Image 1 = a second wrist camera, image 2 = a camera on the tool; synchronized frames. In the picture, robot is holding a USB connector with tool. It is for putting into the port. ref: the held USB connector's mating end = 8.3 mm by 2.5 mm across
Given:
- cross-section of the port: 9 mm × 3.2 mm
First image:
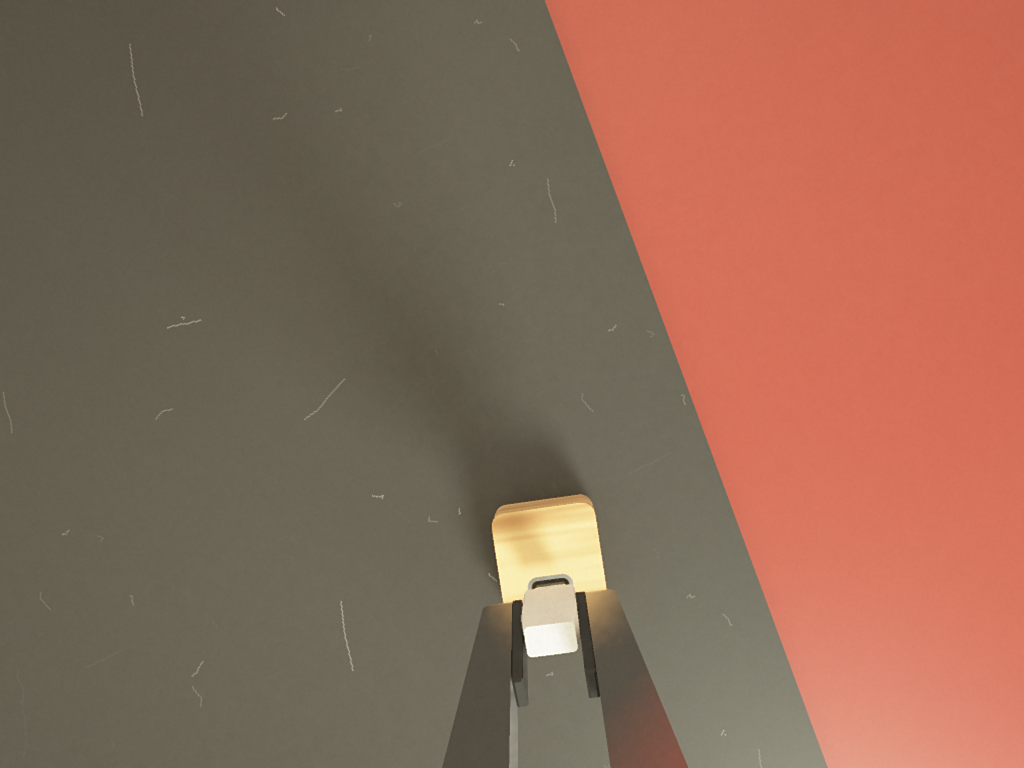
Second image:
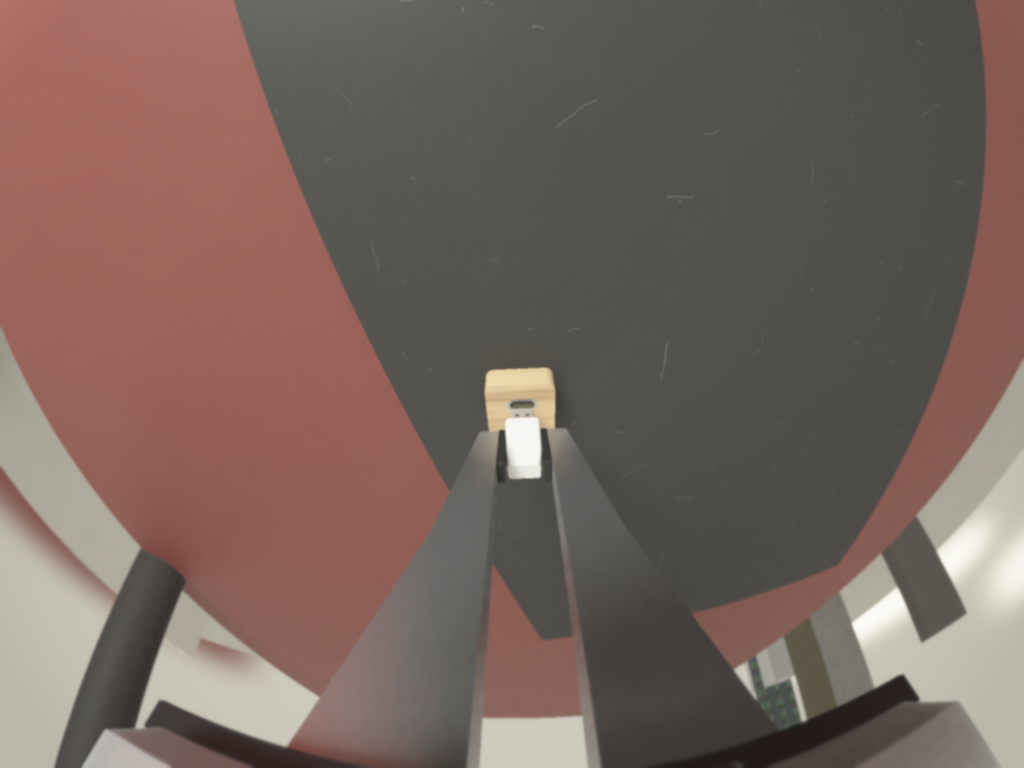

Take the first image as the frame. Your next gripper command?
It's lined up and straight, so slide it straight in.

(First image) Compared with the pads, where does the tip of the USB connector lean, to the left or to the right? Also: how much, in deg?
0°
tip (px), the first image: [551, 590]
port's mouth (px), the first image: [550, 586]
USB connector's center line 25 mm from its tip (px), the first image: [550, 633]
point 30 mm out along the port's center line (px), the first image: [550, 636]
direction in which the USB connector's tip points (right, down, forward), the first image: [0.06, -0.04, 1.00]
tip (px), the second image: [522, 411]
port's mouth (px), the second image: [522, 405]
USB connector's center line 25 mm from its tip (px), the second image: [524, 464]
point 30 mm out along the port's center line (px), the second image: [525, 467]
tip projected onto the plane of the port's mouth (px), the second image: [521, 405]
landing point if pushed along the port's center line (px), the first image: [551, 585]
